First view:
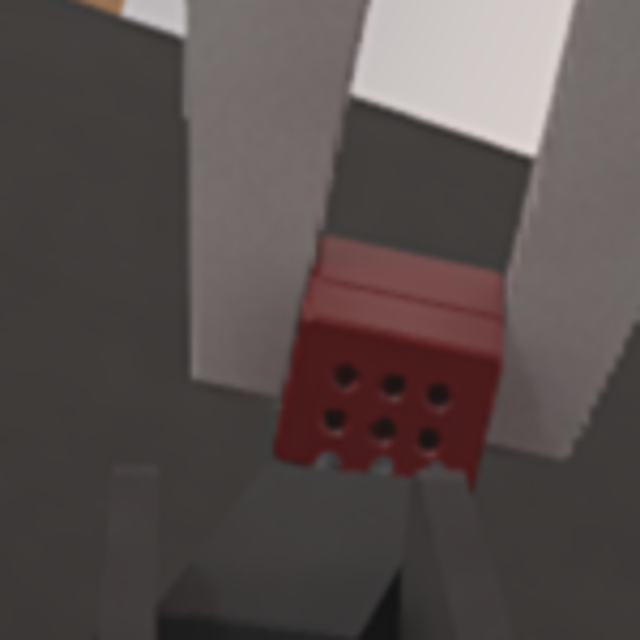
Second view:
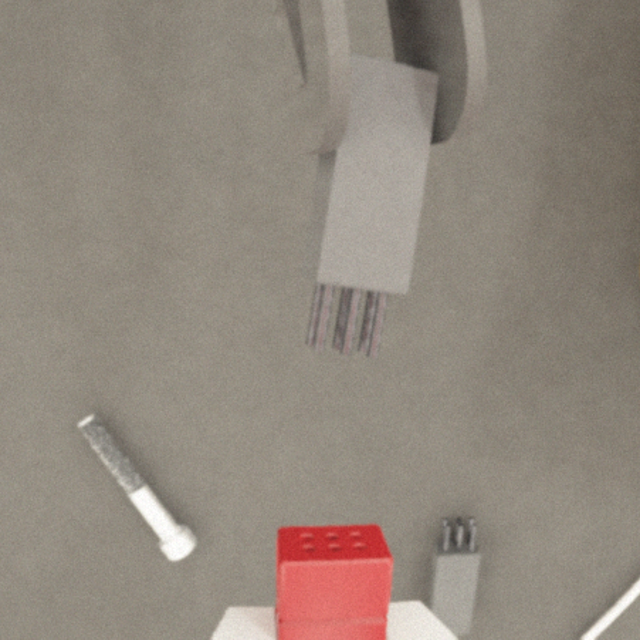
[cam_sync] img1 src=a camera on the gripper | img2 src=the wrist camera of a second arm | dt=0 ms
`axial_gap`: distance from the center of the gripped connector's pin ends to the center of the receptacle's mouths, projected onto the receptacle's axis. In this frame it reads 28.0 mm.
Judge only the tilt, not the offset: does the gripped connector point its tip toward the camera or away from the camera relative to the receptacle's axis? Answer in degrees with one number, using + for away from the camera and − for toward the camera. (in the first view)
0.1
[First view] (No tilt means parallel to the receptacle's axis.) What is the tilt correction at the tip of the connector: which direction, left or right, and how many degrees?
Left, 9.0°
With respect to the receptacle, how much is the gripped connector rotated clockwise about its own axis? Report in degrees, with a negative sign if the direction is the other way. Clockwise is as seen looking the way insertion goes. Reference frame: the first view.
-10.1
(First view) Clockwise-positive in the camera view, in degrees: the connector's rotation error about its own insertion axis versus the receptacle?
-10.1°
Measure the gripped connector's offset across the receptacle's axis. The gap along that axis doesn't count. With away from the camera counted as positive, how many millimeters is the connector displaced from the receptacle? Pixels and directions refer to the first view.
-3 mm
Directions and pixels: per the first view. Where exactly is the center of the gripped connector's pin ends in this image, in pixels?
(381, 492)
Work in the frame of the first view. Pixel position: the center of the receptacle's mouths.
(387, 409)
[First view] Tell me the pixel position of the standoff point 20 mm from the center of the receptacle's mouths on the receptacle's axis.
(375, 498)
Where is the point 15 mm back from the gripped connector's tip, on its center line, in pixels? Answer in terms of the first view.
(333, 567)
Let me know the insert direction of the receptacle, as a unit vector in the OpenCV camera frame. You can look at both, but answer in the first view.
[0.10, -0.33, 0.94]
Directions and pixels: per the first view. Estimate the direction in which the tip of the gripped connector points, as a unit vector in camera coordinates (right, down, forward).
[0.25, -0.30, 0.92]
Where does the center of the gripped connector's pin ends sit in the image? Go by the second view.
(341, 351)
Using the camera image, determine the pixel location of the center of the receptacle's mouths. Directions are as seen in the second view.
(332, 542)
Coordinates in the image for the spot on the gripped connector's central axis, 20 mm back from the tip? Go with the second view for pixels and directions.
(367, 191)
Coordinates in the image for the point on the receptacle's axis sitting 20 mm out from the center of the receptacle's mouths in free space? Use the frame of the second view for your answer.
(337, 406)
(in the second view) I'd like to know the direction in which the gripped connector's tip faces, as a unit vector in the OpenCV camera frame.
[-0.16, 0.99, 0.04]
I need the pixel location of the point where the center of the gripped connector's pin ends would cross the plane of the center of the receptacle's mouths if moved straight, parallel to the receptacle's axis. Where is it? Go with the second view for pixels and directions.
(335, 553)
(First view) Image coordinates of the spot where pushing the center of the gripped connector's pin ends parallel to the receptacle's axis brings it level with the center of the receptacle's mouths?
(397, 367)
